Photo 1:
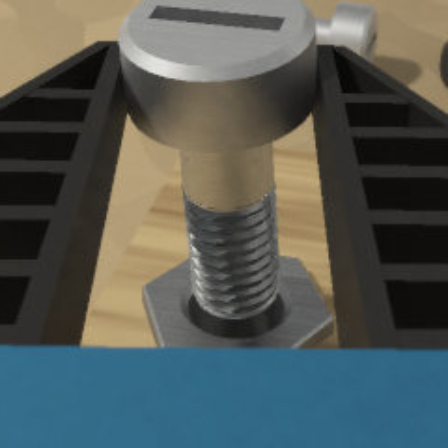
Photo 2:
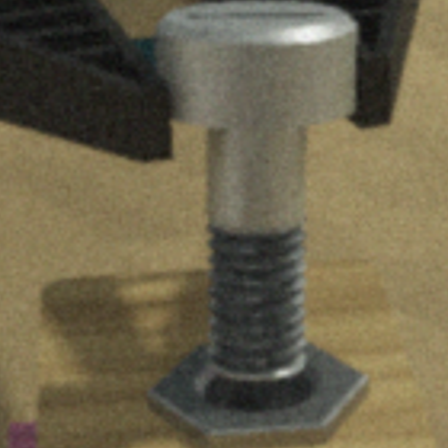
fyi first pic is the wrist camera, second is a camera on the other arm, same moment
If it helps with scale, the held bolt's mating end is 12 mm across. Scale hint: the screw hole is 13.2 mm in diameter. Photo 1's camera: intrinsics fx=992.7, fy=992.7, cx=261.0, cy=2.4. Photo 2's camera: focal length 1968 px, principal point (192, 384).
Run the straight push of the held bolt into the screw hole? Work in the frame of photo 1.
Not yet. Swing the held bolt's top 4.1° to the right and 6.9° further from the camera, pivoting on its tip. Then guide it straight in.
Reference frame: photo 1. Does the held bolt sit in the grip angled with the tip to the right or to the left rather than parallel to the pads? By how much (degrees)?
right, 4.1°
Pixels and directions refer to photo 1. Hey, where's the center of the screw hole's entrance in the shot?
(236, 300)
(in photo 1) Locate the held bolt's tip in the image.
(236, 288)
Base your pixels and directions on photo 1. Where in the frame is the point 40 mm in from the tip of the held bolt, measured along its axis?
(217, 34)
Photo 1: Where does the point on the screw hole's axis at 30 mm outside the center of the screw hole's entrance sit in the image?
(240, 104)
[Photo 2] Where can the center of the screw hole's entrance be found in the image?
(257, 382)
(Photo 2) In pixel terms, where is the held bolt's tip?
(256, 366)
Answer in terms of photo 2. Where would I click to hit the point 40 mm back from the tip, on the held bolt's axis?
(255, 34)
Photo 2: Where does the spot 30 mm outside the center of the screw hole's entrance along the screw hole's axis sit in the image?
(248, 148)
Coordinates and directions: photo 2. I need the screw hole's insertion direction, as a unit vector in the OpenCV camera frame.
[0.05, 0.88, 0.46]
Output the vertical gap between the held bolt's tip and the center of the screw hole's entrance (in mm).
2 mm
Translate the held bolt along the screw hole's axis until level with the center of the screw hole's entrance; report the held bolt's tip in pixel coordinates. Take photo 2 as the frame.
(257, 381)
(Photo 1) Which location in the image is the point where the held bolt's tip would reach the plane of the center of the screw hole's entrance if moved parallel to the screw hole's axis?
(236, 300)
